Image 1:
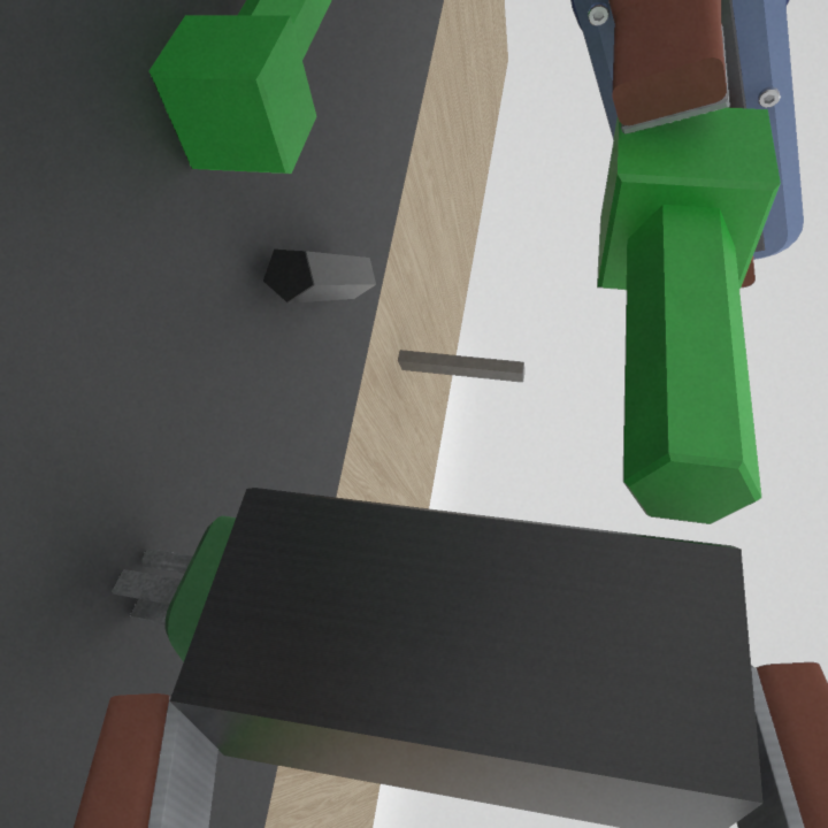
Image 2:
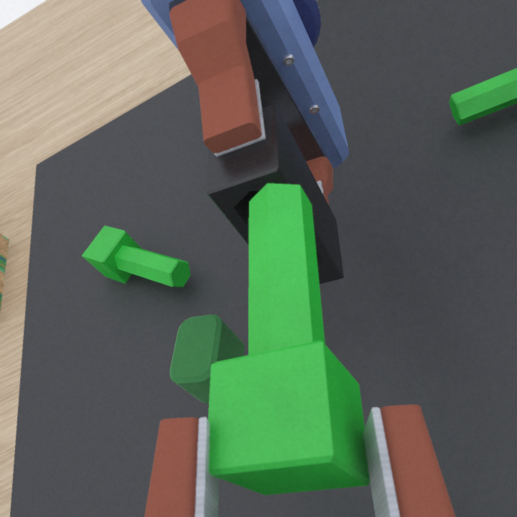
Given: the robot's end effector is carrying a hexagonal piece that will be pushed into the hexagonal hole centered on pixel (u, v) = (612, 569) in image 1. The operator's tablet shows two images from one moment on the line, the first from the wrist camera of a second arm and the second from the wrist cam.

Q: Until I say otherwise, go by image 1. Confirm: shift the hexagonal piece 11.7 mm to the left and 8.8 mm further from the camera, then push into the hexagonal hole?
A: Yes. It's already straight, so go ahead.
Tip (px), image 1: [691, 494]
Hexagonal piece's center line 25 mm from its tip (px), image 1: [686, 369]
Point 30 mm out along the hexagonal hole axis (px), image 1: [616, 418]
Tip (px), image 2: [280, 201]
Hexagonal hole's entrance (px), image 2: [262, 209]
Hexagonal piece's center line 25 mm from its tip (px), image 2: [283, 265]
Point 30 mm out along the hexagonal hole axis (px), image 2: [264, 280]
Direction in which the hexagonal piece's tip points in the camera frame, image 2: [-0.01, -0.82, 0.58]
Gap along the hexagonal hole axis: 8.6 mm
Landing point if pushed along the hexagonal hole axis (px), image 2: [279, 182]
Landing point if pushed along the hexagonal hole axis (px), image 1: [693, 545]
